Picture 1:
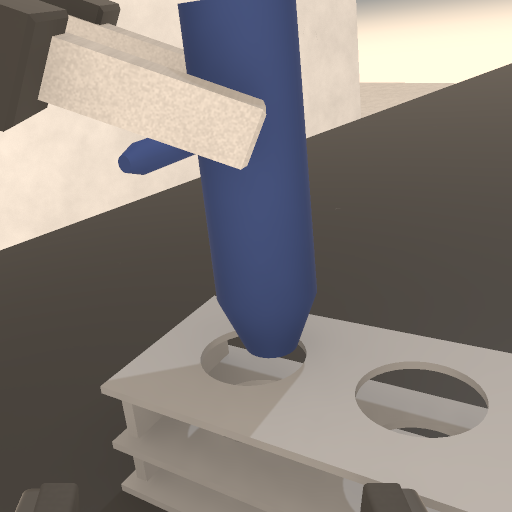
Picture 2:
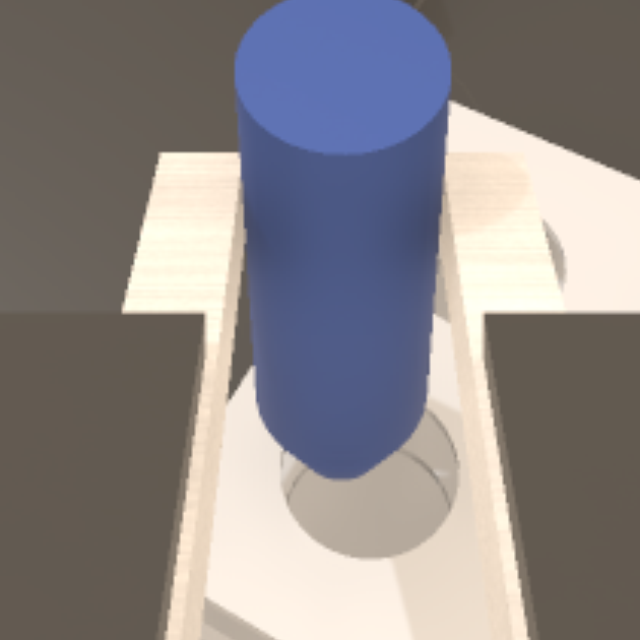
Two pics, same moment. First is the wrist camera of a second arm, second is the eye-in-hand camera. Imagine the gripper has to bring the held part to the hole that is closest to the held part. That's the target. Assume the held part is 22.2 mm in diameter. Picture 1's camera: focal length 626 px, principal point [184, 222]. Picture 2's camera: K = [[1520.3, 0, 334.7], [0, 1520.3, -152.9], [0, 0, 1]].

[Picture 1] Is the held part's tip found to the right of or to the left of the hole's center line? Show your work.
Leading end at [271, 343], hole at [252, 354]
Gap along the axis ≈ 0.2 mm
Pushed straight in, it lands at [271, 344]
Its miss has a component of 19.8 px to the right
Scale that way ≈ 4.44 px/mm
Offset = 19.8 / 4.44 = 4.5 mm
Answer: Right

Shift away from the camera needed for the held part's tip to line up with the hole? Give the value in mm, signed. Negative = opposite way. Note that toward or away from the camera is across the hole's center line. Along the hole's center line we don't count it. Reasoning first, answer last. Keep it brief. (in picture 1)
Picture 1: leading end at [271, 343], hole at [252, 354]
Picture 2: leading end at [341, 438], hole at [369, 469]
Let g be the gap along the axis, d the offset away from picture 1's camera, and s the offset to the right in picture 1
s ≈ 4.5 mm
In picture 1 it looks 1.9 mm out along the axis: 0.85 g + 0.53 d - 0.01 s = 1.9
In picture 2 it looks -3.9 mm across the axis (right is positive): -0.99 d - 0.11 s = -3.9
Solving: g = 0.1 mm, d = 3.4 mm
Answer: -3.4

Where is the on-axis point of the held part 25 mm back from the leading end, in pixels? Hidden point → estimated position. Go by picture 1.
[261, 242]

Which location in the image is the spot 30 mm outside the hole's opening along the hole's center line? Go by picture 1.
[238, 229]

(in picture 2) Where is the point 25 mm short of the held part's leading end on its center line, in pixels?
[341, 336]

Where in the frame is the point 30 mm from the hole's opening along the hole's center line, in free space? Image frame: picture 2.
[373, 346]

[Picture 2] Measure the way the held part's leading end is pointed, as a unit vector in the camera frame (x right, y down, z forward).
[0.00, 0.76, 0.66]

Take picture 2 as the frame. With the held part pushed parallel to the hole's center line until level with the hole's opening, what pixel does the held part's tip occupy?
[341, 438]
